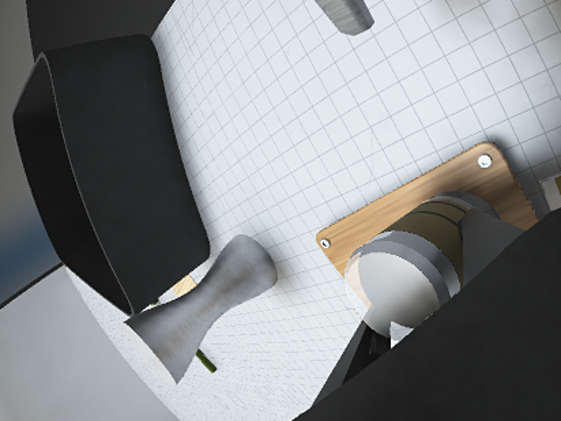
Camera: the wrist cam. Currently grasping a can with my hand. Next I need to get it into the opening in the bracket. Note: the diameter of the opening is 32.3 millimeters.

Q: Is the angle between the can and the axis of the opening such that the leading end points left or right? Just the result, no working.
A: Right
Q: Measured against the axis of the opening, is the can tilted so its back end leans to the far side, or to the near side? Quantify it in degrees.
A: 6° to the near side
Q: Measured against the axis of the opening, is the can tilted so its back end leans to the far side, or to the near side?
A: Near side
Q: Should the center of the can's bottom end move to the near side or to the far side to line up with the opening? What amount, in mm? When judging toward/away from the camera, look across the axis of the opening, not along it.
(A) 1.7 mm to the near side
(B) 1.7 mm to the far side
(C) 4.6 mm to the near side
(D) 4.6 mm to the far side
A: B
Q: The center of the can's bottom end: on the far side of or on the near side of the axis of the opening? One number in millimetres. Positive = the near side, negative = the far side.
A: 1.7
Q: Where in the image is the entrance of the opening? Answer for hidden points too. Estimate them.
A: (458, 232)
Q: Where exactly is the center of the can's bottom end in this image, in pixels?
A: (450, 235)
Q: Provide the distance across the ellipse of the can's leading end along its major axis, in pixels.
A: 73
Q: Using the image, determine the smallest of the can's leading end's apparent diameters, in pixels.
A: 64
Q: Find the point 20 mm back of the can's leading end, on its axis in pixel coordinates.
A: (427, 260)
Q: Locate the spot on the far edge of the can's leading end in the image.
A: (437, 263)
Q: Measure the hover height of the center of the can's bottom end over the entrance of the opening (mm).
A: 6.0
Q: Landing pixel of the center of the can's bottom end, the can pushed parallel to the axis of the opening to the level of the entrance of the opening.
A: (453, 226)
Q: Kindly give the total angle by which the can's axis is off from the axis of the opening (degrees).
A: 11
